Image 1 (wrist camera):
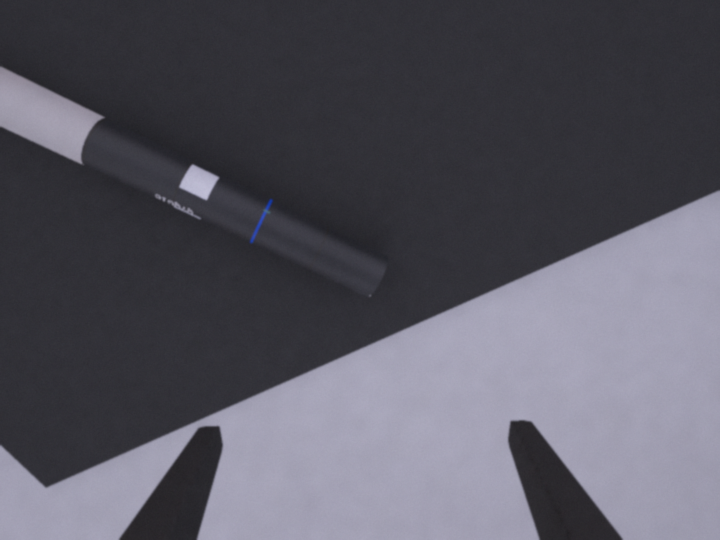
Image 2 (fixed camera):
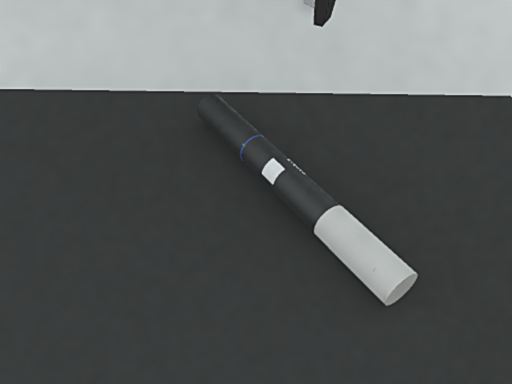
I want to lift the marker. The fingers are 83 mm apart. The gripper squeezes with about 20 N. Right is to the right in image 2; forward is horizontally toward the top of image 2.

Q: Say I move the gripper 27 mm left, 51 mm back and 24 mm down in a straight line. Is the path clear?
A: Yes
